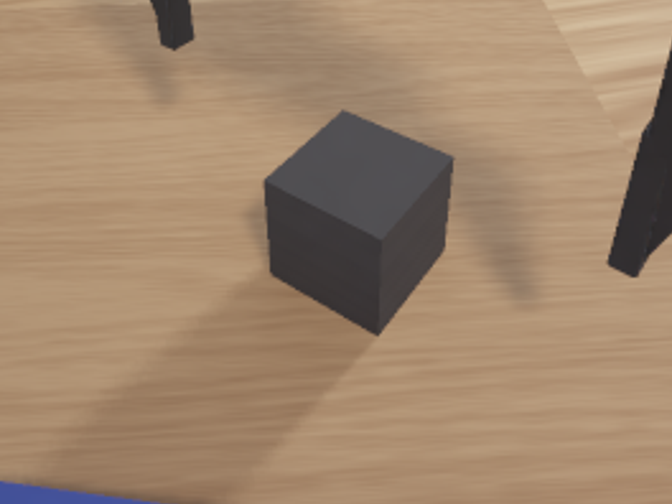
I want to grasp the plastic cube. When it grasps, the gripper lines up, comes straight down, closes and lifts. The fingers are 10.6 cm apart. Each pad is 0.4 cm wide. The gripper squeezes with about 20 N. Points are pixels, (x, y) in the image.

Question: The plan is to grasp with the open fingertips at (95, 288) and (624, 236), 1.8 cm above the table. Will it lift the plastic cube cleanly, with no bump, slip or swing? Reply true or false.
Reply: false
